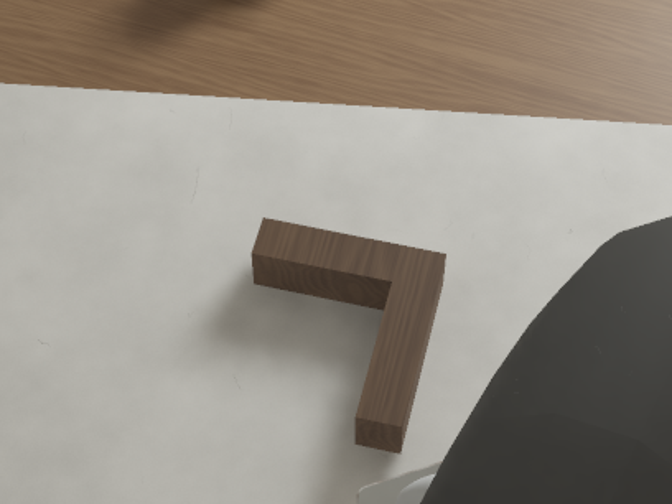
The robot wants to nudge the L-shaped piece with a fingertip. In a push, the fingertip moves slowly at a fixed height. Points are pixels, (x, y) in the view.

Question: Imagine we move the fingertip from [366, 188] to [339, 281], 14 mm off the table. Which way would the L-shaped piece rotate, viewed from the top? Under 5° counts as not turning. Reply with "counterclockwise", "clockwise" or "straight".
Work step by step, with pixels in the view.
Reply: In the view, it goes mostly down.
The center of mass is at [369, 312].
The push's line passes left of the center of mass.
Pushing down, left of the center of mass, turns it counterclockwise.
Answer: counterclockwise
